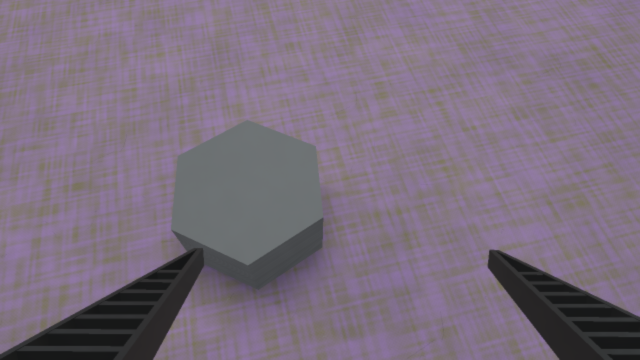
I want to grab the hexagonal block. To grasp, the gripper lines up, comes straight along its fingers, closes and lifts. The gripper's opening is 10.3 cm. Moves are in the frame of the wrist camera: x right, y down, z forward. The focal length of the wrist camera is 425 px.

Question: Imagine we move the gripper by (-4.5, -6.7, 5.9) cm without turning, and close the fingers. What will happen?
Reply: The fingers miss it, and close on air.

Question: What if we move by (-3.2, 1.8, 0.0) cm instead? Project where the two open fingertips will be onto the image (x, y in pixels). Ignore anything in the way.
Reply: (115, 305) and (400, 307)

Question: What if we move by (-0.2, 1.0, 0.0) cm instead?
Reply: (198, 283) and (483, 285)

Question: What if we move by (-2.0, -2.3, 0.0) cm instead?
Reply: (148, 194) and (432, 195)

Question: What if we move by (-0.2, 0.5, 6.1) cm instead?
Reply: (233, 245) and (437, 246)

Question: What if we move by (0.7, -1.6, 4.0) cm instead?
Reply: (242, 204) and (467, 206)

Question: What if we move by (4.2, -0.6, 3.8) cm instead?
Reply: (319, 228) and (547, 229)

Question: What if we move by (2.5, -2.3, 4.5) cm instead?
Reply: (283, 190) and (503, 192)
